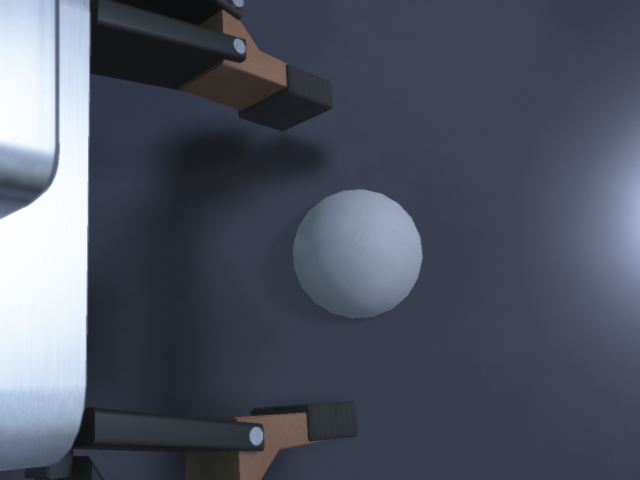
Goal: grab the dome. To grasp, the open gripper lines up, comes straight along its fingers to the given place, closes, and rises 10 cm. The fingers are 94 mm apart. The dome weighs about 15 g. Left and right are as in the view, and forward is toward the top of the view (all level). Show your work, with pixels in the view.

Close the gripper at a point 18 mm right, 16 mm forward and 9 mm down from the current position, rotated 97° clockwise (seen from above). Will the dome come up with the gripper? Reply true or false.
Open fingertips: (231, 205) and (505, 223)
Their height above the table: 13 mm
Way in: clear.
The fingers overlap it by 6 mm from their tips.
They meet a corner or a slope.
That's too steep for friction to hold.
Answer: false
